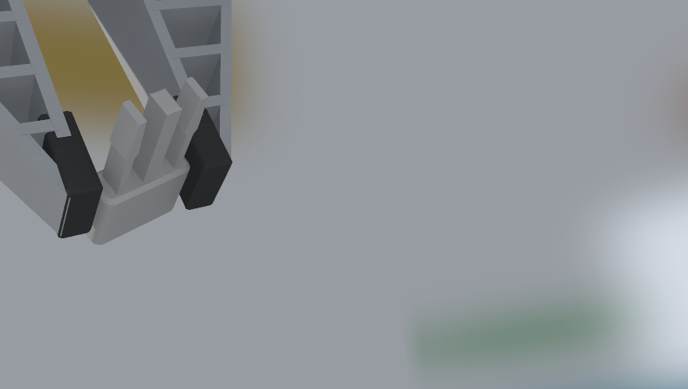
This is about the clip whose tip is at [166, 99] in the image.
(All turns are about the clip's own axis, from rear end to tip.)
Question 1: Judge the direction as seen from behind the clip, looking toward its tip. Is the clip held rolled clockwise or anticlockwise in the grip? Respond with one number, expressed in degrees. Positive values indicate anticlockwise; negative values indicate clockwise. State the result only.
-14
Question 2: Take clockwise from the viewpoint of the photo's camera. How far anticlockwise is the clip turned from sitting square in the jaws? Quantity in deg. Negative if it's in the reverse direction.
14
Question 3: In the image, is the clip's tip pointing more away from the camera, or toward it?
toward
